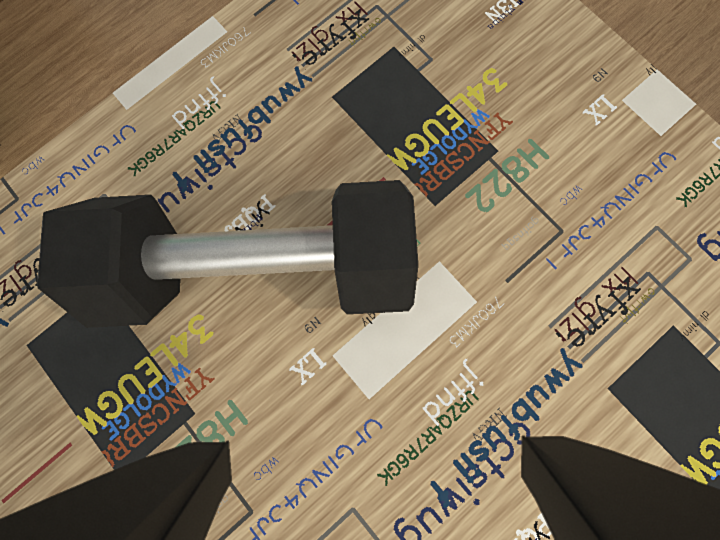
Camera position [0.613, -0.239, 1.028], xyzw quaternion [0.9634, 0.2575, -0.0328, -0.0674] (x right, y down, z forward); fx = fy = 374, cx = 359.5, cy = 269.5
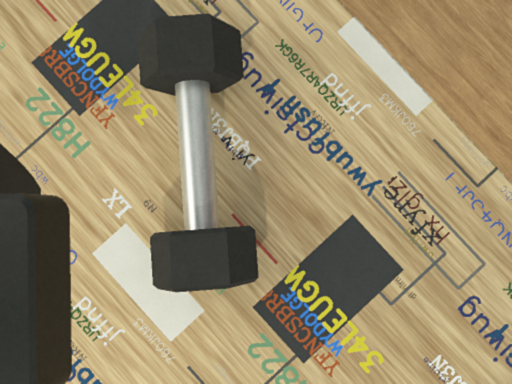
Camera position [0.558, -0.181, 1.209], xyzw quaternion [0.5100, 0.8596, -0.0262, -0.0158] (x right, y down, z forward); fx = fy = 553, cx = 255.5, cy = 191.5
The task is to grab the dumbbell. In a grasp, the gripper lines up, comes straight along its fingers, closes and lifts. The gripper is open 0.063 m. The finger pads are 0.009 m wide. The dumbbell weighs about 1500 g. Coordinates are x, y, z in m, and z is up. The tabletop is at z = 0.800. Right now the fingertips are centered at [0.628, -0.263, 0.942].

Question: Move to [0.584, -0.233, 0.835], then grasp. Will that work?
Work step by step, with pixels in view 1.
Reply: Open fingertips: [267, 287] and [388, 284]
Their height above the table: 0.035 m
Way in: a finger hits the dumbbell at [390, 280].
Answer: No.

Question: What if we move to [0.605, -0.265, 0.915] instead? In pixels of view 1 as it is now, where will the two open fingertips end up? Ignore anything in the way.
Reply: [194, 391] and [408, 386]

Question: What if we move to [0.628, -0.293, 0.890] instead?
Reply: [238, 487] and [421, 484]

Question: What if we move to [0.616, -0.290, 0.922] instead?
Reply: [167, 499] and [404, 496]

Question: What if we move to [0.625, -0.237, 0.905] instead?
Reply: [307, 339] and [503, 334]
